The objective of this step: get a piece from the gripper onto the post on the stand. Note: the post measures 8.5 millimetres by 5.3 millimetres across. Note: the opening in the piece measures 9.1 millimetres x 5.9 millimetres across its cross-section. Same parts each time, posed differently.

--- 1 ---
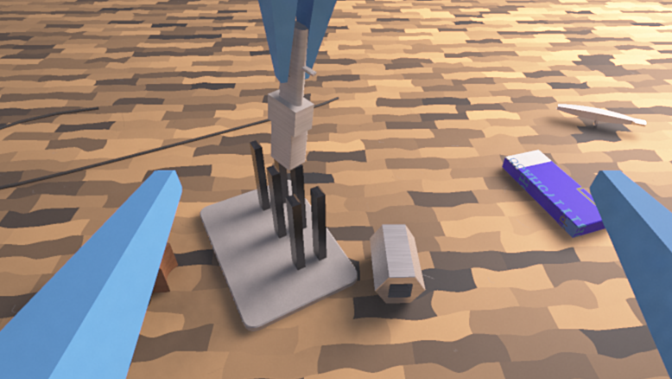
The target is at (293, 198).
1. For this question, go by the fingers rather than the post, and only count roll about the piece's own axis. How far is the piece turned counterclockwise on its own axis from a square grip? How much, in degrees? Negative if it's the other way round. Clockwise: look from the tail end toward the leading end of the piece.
18
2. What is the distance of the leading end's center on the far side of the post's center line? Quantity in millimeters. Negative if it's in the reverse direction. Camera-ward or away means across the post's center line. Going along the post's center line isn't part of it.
-2.9
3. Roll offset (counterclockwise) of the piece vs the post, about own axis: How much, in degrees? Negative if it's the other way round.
18
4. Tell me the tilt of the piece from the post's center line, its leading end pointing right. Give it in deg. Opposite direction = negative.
-6
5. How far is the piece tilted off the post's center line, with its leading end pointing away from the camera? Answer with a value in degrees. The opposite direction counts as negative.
3
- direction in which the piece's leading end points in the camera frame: [-0.13, 0.76, 0.64]
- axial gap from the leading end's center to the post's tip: 28.8 mm

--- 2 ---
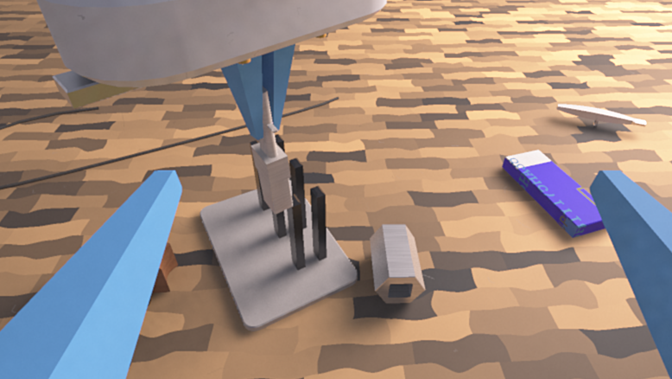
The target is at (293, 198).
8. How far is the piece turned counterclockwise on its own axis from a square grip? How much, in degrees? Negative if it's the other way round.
-11
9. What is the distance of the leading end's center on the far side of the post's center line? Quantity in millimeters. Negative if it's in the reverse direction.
-2.8
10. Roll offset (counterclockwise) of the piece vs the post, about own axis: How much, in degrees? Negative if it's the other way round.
4
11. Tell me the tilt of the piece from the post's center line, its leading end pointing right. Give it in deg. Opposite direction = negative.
3
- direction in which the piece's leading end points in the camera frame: [0.03, 0.79, 0.62]
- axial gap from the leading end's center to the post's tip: 0.8 mm

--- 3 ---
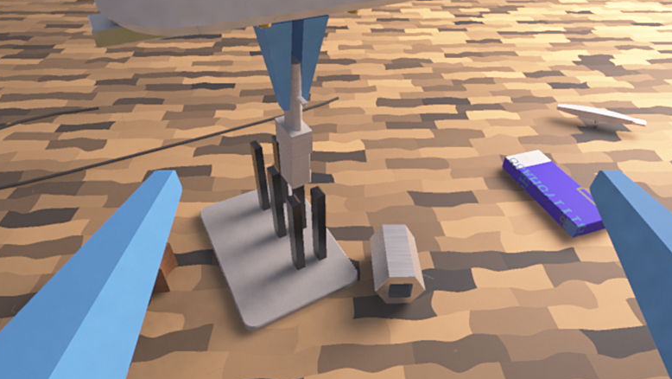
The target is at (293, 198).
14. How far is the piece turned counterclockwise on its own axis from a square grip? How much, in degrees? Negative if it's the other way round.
3
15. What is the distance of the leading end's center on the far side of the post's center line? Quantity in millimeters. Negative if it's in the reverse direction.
2.9
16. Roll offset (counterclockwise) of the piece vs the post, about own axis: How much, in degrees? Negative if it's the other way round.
3
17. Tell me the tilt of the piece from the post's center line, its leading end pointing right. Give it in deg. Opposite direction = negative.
-1
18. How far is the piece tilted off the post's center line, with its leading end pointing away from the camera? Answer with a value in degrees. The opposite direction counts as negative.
2
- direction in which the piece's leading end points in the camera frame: [-0.05, 0.77, 0.63]
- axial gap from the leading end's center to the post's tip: 11.3 mm

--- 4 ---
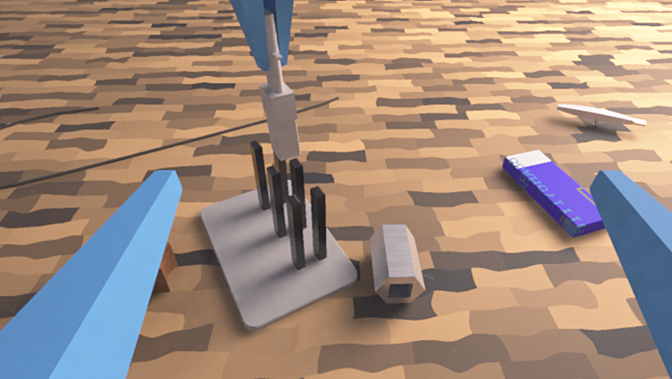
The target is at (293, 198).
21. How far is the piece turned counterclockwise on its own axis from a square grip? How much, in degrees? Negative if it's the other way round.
-7
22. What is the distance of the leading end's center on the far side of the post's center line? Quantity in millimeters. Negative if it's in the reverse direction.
3.4
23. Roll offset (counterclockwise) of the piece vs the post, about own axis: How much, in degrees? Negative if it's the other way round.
-2
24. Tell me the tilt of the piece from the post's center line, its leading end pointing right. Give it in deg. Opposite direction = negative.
3
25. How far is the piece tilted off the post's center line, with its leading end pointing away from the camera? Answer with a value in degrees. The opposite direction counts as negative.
-4
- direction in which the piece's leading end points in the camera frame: [0.05, 0.83, 0.56]
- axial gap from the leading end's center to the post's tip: 28.5 mm

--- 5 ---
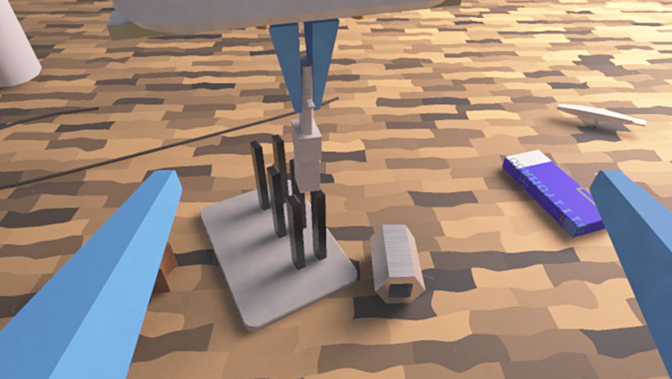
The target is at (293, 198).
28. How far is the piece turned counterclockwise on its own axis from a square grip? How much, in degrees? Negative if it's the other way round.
0
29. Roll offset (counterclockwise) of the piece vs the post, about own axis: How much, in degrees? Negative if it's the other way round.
-12
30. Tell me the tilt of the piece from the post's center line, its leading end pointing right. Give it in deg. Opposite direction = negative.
-2
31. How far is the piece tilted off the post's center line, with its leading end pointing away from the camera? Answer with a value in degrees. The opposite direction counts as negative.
-1
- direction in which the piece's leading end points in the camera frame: [-0.05, 0.80, 0.59]
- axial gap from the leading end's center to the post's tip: 9.7 mm

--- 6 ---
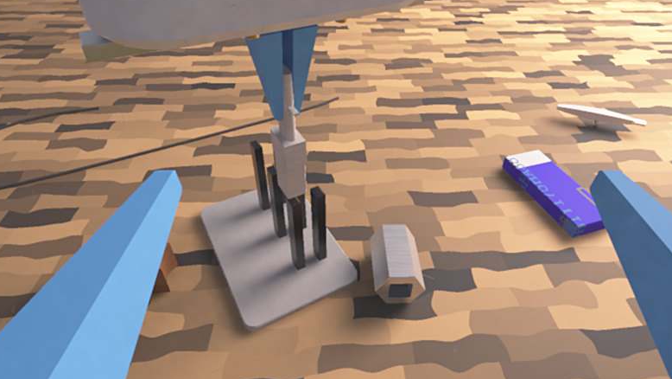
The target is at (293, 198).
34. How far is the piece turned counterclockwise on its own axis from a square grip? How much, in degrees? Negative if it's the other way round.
0
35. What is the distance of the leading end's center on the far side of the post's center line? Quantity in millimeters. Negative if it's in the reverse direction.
0.0
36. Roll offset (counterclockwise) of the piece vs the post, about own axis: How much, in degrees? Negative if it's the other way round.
0
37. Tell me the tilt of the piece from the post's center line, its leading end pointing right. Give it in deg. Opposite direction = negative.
0
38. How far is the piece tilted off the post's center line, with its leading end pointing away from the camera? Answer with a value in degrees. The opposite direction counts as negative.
0
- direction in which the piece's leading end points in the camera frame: [-0.02, 0.79, 0.61]
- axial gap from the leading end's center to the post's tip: 7.2 mm
